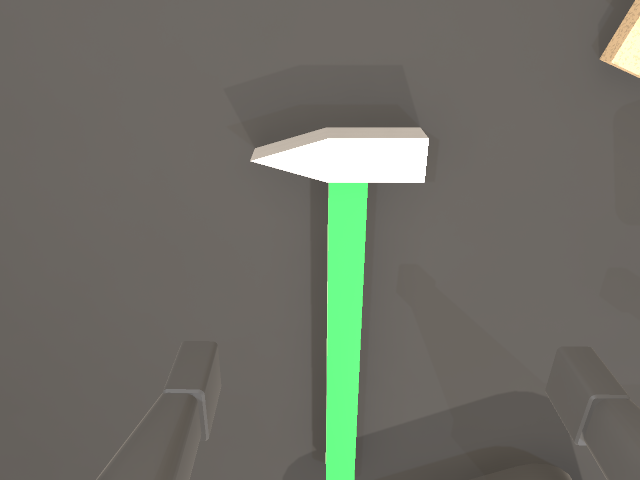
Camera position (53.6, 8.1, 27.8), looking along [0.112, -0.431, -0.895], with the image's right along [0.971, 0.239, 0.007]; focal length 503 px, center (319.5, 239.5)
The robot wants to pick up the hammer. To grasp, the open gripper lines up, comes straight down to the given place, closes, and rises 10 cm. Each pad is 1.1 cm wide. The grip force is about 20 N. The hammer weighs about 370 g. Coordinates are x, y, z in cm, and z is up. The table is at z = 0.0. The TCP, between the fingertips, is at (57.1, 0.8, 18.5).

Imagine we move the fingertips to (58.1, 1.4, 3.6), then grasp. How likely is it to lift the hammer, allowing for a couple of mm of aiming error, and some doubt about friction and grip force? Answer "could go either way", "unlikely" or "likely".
unlikely
